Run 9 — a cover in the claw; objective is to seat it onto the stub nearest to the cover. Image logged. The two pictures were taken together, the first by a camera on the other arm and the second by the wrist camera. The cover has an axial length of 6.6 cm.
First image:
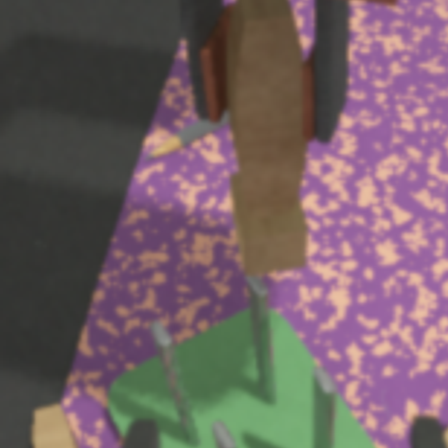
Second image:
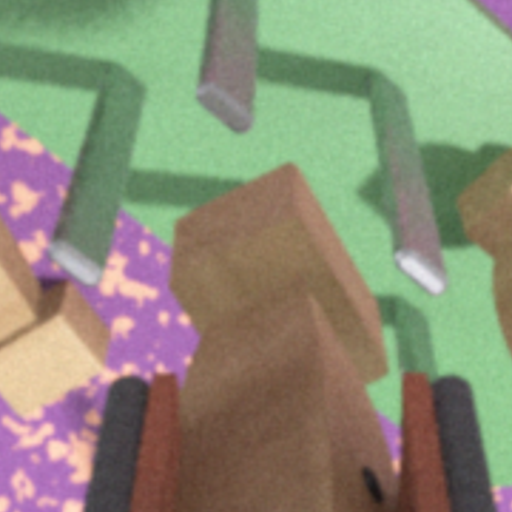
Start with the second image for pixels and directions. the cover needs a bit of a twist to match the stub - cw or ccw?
ccw
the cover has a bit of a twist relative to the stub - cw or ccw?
cw
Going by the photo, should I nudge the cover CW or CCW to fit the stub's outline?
Nudge it 19° CCW.
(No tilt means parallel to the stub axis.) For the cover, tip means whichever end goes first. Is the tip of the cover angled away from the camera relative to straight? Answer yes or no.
yes
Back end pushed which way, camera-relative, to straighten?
Away from the camera.
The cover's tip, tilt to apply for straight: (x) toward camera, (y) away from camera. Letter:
x
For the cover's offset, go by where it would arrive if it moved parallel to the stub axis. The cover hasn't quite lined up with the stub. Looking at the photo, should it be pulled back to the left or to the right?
It should be pulled back to the left.
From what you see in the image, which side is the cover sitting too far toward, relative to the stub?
The right
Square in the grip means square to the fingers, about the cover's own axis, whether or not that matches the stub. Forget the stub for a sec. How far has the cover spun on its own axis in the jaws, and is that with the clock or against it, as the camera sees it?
28 degrees against the clock
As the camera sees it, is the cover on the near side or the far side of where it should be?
the far side
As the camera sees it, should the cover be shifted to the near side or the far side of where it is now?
the near side
